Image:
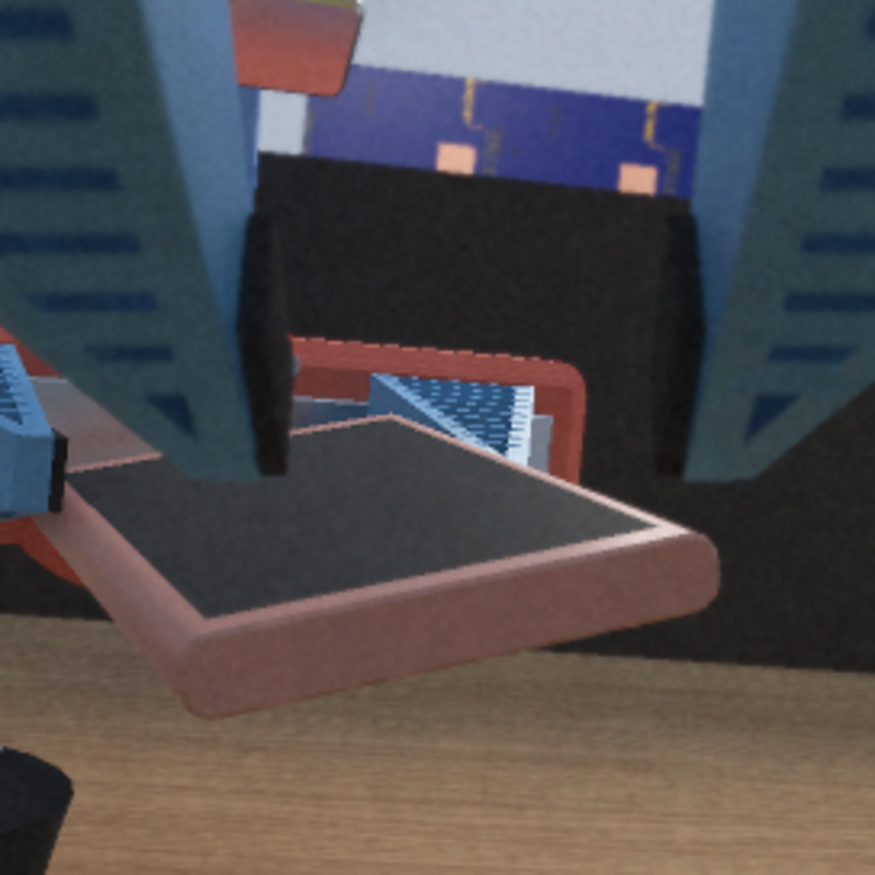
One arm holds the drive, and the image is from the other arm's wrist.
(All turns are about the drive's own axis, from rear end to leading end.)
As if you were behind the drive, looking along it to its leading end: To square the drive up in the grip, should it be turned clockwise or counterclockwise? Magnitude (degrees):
13 deg counterclockwise
